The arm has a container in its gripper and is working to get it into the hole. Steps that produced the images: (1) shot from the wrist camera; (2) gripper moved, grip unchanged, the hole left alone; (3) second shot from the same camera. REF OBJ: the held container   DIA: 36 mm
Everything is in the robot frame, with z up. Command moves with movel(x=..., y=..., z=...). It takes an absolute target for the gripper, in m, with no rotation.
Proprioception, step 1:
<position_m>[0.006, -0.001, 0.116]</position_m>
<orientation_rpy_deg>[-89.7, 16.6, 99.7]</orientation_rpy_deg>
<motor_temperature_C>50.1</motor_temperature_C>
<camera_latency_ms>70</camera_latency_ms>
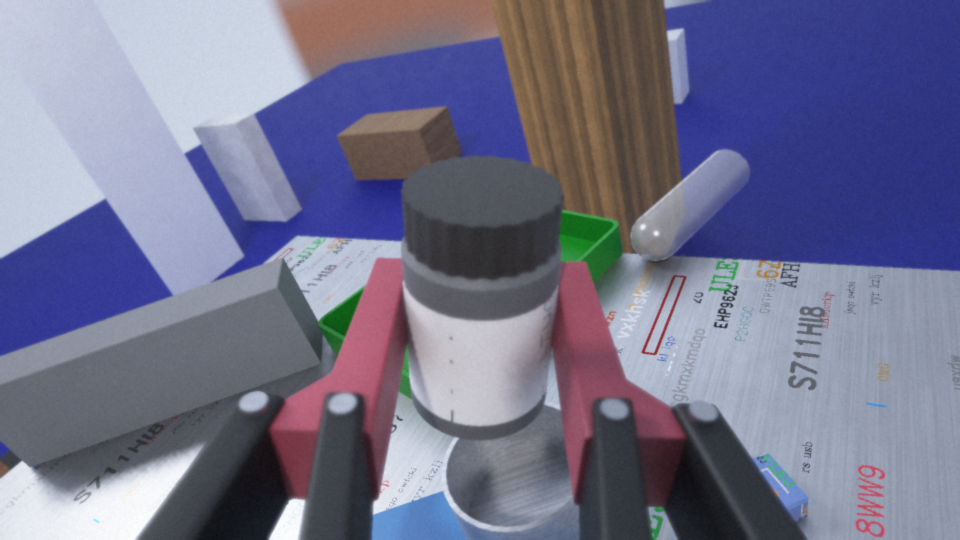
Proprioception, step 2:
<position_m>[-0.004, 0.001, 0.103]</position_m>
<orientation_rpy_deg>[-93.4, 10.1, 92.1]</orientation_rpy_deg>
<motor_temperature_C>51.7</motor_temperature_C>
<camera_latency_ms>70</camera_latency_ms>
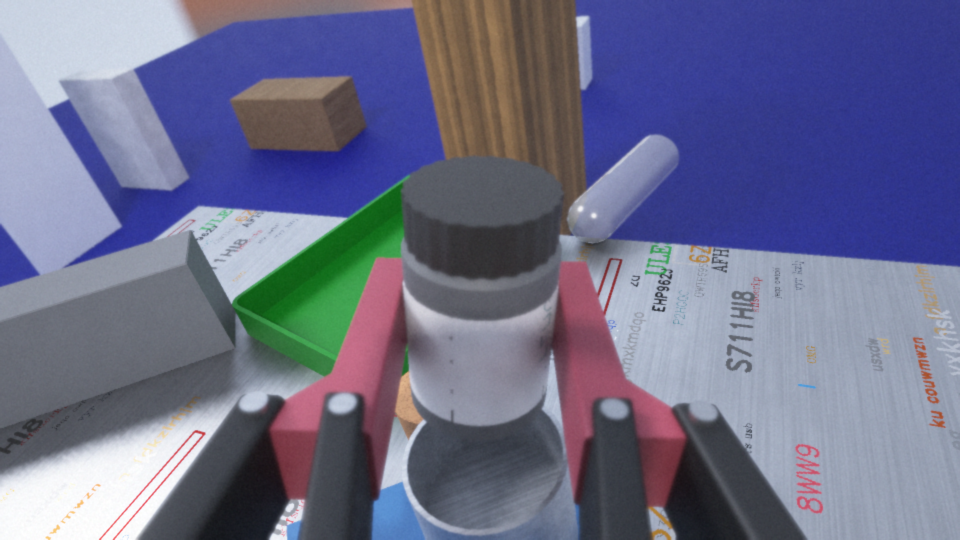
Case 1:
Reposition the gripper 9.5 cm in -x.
movel(x=-0.099, y=0.001, z=0.103)
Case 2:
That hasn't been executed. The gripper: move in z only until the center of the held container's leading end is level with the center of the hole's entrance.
movel(x=-0.004, y=0.001, z=0.089)
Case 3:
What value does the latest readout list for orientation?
[-93.4, 10.1, 92.1]
